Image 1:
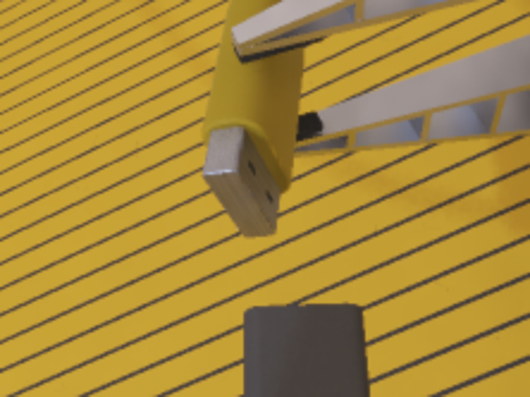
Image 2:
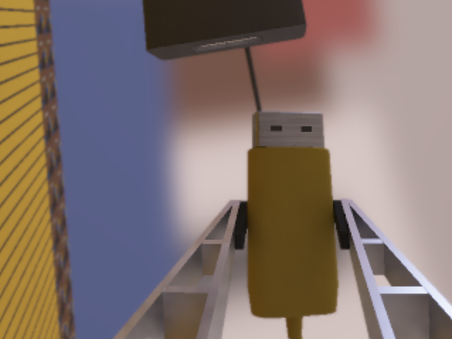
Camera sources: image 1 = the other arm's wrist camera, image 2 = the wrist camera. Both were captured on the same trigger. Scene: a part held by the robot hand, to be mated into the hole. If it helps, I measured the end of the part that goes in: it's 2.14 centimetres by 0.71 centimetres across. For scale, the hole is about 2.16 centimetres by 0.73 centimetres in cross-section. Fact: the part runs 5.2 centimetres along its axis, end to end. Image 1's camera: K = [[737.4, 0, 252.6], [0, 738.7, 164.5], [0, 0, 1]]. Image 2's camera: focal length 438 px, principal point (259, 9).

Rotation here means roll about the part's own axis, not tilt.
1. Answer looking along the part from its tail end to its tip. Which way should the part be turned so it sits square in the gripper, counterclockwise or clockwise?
counterclockwise
